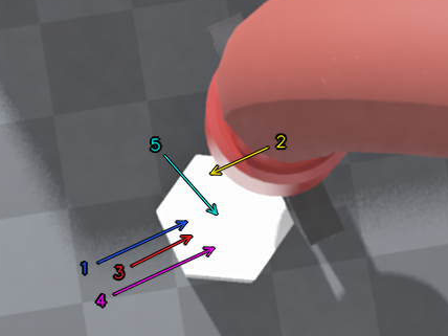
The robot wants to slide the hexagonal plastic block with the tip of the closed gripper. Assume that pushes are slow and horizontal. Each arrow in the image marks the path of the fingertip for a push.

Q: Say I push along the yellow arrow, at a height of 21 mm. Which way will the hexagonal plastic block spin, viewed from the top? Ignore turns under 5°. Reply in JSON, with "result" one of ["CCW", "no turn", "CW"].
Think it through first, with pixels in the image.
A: The push goes from (268, 147) to (211, 173).
In the image, it goes mostly left.
The center of mass is at (224, 220).
The push's line passes above the center of mass.
Pushing left, above the center of mass, turns it counterclockwise.
Answer: {"result": "CCW"}
